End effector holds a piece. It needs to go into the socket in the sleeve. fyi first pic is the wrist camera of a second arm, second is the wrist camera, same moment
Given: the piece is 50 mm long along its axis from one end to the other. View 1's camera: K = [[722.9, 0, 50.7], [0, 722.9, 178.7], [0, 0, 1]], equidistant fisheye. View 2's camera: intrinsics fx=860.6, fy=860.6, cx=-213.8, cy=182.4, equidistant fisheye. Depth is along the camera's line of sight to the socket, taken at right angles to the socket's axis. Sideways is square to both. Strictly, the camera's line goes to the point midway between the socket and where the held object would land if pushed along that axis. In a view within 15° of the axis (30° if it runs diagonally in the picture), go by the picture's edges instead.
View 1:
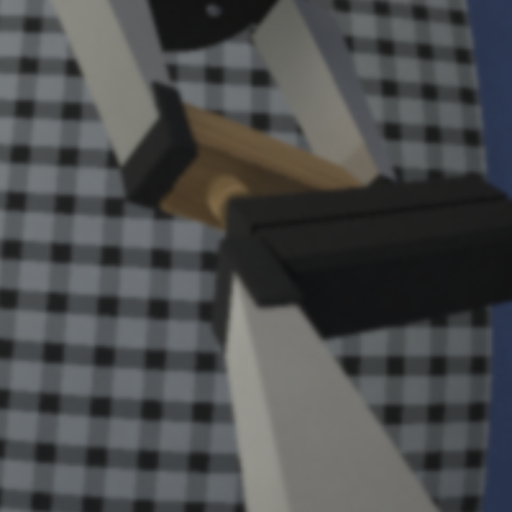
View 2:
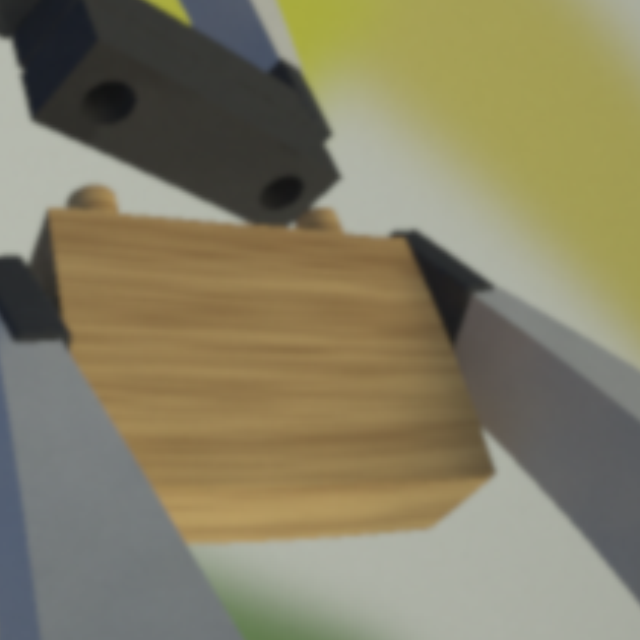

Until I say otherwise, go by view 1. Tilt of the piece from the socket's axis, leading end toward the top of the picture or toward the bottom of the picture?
Down

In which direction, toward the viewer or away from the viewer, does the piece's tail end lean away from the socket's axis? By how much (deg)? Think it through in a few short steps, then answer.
Leading end at (321, 241)
50 mm back along its center line: (239, 156)
If it were straight, that would be at (229, 156)
The difference has a component of 7.4 px away from the viewer
At about 3.37 px/mm, that's 7.4 / 3.37 = 2.2 mm
Its tail end leans asin(2.2 / 50) = 3° that way, so its leading end points toward the viewer
So: 3 degrees away

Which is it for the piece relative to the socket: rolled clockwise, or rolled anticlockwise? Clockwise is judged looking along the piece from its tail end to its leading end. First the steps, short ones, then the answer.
Across its leading end, its midline runs from (312, 257) to (330, 224)
Matched to the socket, that would run from (318, 257) to (323, 223)
So it's rolled about 23° anticlockwise
So: Anticlockwise

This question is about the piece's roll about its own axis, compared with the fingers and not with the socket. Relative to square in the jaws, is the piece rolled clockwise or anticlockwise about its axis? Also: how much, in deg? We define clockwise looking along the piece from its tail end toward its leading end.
1 degree clockwise
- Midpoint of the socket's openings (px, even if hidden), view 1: (358, 225)
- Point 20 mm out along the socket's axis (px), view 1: (310, 186)
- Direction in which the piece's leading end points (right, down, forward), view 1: [0.09, 0.36, -0.93]
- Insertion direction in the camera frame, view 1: [0.15, 0.36, -0.92]
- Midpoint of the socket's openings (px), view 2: (203, 151)
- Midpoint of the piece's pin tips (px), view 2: (209, 211)
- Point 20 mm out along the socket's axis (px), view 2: (242, 252)
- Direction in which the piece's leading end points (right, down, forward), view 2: [0.10, -0.69, 0.71]
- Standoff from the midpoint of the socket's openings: 5.9 mm
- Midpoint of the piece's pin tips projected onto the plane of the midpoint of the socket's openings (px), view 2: (198, 183)
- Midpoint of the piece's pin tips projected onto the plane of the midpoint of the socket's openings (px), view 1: (335, 254)

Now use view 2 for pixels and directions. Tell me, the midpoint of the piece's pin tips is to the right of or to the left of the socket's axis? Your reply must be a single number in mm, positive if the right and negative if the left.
-2.5

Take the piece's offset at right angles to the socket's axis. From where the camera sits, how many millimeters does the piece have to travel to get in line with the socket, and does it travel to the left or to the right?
2.5 mm, to the right
